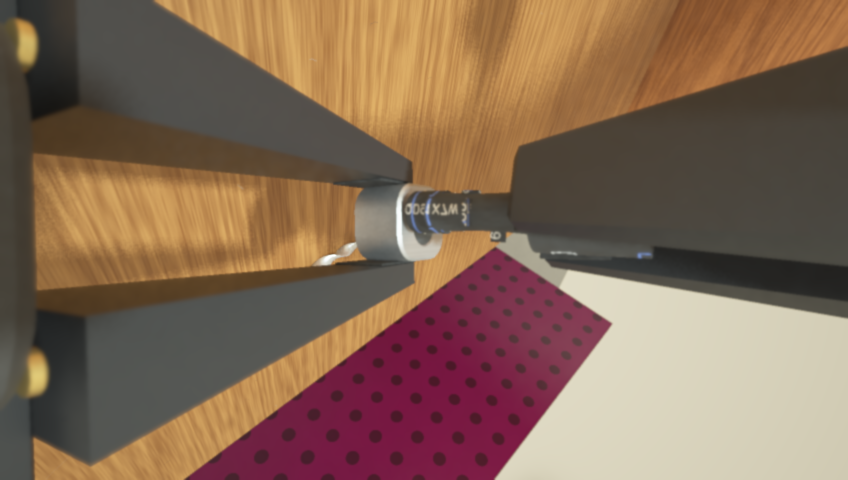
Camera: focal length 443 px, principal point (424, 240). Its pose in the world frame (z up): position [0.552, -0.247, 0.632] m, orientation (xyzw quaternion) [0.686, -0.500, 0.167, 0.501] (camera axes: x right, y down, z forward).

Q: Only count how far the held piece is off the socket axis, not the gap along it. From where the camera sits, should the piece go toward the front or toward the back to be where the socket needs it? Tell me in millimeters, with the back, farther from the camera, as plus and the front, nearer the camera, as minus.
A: +7 mm
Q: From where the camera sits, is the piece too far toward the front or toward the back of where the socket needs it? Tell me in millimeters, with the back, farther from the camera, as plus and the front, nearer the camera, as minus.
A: -7 mm
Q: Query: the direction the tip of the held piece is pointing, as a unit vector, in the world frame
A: [-0.49, 0.02, -0.87]
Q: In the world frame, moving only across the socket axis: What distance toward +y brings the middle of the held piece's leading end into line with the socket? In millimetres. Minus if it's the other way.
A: -8
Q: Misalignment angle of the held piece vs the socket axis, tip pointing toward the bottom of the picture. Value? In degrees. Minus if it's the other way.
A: -2
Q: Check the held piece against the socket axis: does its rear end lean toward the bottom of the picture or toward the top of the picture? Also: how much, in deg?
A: down, 2°
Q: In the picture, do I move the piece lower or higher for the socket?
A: Move it lower in the picture.
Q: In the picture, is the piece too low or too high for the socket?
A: It's too high in the picture.
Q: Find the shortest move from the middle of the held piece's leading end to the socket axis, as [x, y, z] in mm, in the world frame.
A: [-2.9, -7.7, 1.8]
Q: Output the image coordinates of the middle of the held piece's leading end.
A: (415, 212)
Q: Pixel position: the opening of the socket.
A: (424, 224)
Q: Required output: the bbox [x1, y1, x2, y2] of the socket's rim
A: [413, 204, 434, 245]
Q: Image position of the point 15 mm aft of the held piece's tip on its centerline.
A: (463, 212)
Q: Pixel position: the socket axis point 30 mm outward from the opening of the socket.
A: (520, 222)
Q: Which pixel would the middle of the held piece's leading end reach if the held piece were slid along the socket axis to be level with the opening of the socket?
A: (410, 212)
